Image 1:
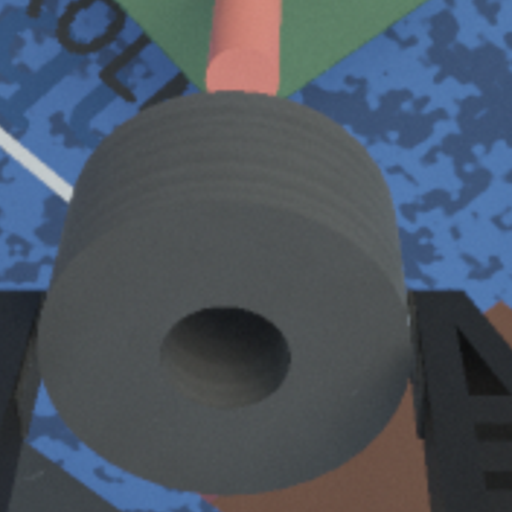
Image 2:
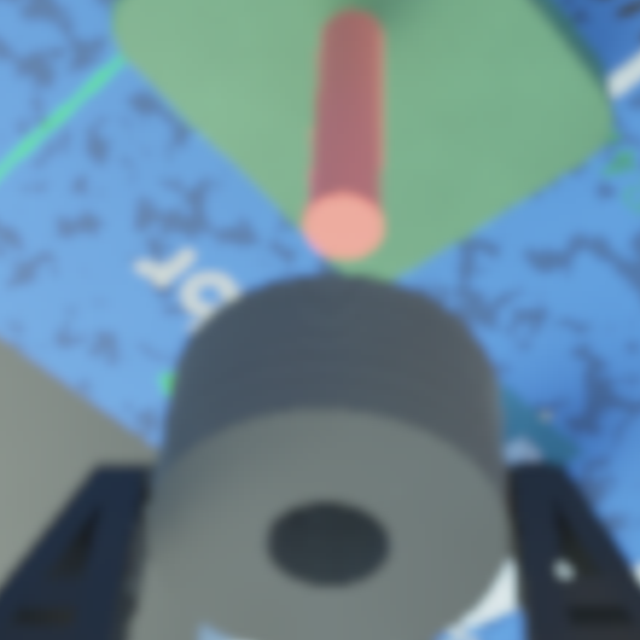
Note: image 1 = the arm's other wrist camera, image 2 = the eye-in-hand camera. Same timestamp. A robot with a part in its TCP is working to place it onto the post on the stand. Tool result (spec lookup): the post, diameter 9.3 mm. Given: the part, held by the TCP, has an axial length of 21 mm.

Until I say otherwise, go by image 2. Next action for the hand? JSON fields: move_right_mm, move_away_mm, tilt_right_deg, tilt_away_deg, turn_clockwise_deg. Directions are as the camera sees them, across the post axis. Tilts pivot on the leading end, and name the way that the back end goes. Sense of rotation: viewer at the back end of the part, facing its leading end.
{"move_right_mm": 0.1, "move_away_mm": 0.9, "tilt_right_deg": 0, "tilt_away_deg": 0, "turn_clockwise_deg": 0}
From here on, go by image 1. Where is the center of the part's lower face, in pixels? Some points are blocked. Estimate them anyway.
[232, 233]
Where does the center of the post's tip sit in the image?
[242, 80]
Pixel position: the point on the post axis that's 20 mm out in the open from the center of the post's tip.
[236, 161]
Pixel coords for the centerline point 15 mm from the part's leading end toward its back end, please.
[227, 321]
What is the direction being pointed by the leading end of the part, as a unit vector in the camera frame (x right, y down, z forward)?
[-0.01, -0.50, 0.87]
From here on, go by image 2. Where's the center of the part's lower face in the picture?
[335, 401]
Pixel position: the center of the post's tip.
[343, 226]
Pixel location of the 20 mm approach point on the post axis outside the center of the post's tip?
[339, 330]
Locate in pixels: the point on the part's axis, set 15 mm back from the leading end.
[330, 503]
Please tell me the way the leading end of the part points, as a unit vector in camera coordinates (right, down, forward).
[0.00, -0.64, 0.77]
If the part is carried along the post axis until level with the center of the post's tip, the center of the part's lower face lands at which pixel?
[343, 220]
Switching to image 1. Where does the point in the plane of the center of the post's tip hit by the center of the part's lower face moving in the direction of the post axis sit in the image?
[242, 86]
